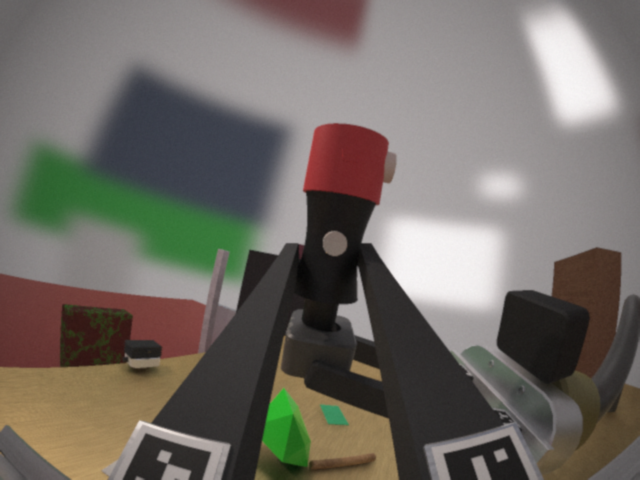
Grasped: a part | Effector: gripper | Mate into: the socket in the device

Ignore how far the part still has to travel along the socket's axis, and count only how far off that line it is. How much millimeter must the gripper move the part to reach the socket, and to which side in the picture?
3.1 mm to the right
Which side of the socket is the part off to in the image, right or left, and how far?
Left, 3.1 mm
